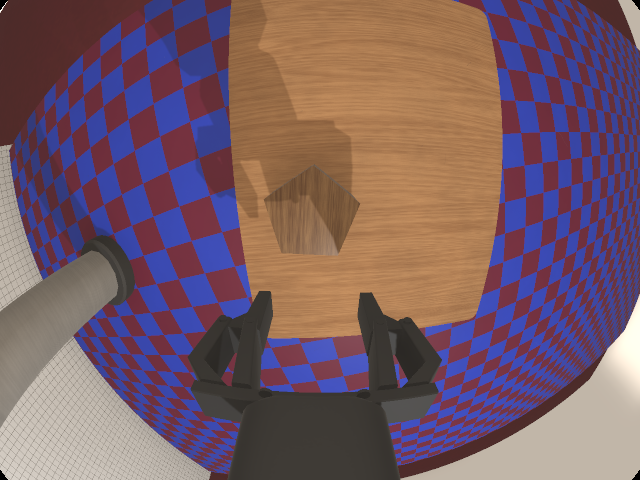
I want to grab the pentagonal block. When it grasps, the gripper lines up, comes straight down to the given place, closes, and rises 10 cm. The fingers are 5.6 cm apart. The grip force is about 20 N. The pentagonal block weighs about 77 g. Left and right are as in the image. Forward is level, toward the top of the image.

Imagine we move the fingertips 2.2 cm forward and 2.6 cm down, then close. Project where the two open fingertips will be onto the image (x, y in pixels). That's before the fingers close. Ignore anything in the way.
(275, 256) and (355, 258)

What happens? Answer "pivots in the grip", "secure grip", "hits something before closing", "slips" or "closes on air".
closes on air

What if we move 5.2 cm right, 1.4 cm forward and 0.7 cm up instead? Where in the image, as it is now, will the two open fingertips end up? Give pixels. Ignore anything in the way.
(356, 291) and (439, 288)
